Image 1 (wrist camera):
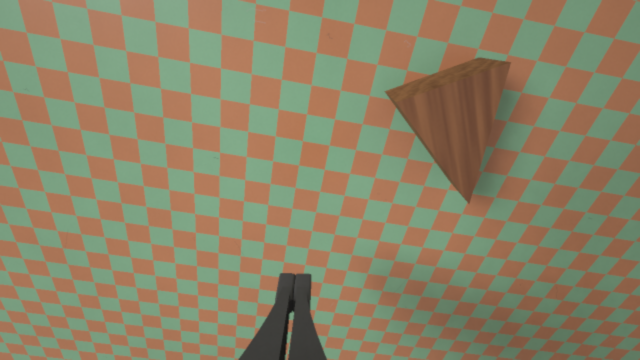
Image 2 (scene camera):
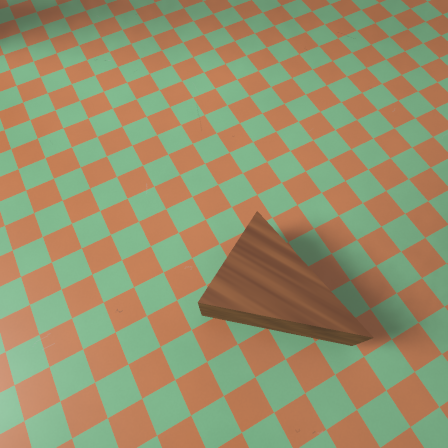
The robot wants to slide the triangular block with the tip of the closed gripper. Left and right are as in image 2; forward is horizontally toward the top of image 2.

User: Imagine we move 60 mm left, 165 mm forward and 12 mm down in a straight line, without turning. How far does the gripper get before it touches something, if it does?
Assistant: All the way
